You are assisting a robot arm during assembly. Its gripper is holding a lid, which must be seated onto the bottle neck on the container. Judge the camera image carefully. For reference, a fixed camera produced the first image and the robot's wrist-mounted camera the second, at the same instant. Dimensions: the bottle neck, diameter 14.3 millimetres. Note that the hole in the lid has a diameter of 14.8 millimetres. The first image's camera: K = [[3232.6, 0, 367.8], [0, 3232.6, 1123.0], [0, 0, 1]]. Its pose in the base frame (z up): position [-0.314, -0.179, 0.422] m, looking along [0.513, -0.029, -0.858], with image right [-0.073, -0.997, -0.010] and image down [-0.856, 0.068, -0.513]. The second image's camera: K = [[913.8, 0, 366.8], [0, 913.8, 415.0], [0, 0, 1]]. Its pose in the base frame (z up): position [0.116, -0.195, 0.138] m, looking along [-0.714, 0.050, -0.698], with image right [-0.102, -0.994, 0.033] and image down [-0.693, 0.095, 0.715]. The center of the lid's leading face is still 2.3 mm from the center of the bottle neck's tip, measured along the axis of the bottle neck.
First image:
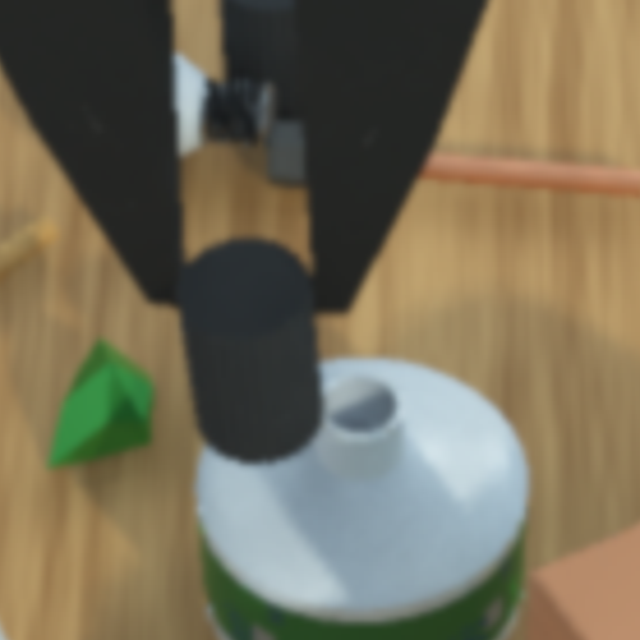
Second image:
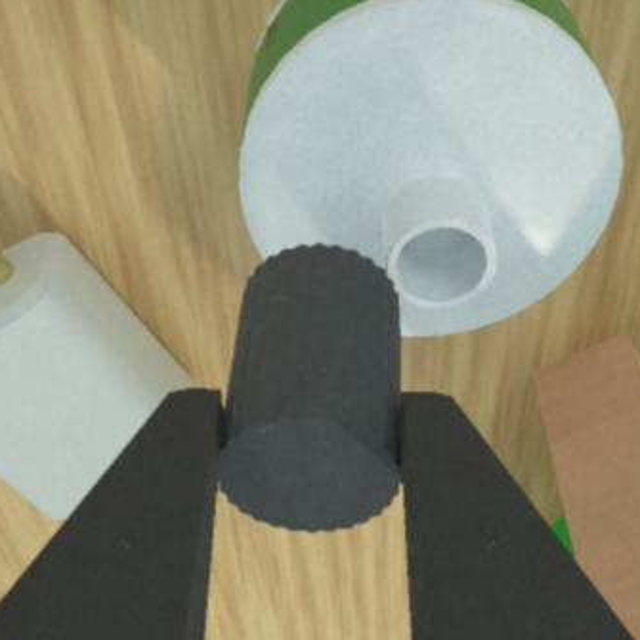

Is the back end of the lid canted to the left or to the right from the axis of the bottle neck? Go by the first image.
Left

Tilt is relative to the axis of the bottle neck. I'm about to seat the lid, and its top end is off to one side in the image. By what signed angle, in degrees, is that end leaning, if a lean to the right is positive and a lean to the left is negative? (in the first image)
-3°

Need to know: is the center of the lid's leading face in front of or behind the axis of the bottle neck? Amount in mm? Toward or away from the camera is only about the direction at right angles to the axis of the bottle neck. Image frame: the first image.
In front, 3 mm

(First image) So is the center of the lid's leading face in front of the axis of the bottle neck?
Yes

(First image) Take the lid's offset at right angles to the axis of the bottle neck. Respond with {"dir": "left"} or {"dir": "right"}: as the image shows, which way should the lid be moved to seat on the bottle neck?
{"dir": "right"}

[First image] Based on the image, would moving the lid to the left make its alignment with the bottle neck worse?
Yes

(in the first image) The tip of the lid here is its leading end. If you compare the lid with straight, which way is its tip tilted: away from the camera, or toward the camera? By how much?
Away from the camera, 2 degrees
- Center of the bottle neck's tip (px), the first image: (360, 405)
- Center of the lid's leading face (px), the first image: (260, 414)
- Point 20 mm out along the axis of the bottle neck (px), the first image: (359, 312)
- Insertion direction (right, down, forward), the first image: [0.01, 0.51, 0.86]
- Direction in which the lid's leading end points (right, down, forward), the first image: [0.06, 0.48, 0.88]
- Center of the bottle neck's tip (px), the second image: (441, 265)
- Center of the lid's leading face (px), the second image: (321, 306)
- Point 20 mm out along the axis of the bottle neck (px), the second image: (457, 372)
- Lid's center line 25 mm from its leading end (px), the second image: (310, 456)
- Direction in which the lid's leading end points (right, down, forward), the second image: [0.02, -0.75, 0.67]
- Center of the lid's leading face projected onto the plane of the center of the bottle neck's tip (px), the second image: (321, 295)
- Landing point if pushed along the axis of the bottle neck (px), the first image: (261, 424)
